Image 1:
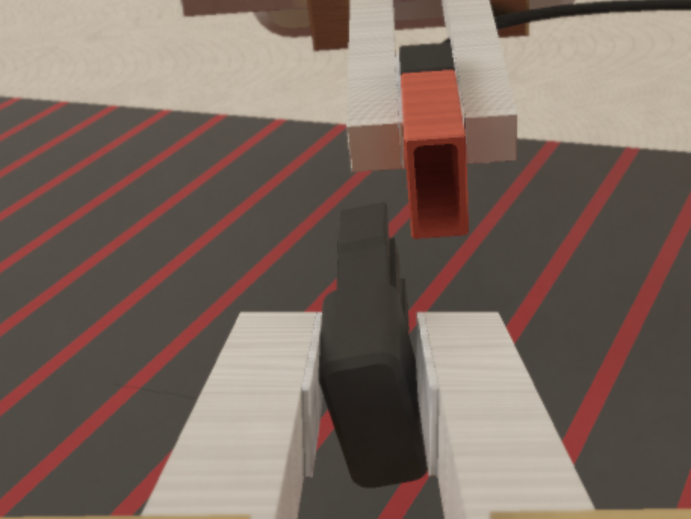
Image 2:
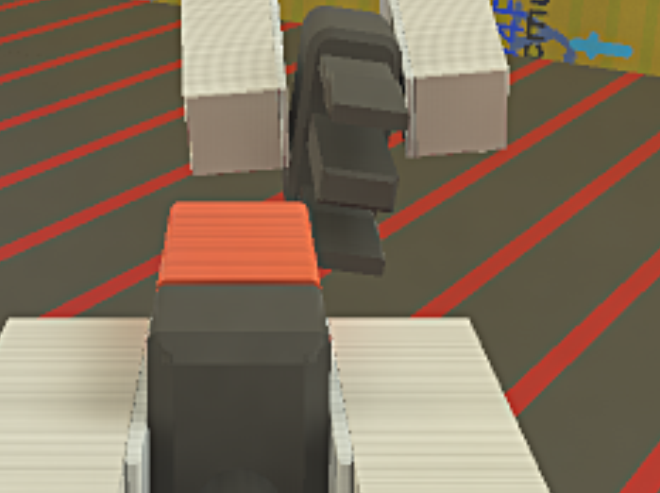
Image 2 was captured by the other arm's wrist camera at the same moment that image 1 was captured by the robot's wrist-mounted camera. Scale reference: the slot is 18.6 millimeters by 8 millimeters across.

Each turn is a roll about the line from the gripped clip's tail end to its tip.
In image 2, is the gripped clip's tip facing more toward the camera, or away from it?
toward
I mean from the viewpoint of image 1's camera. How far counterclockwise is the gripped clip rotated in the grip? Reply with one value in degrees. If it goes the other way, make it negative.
13
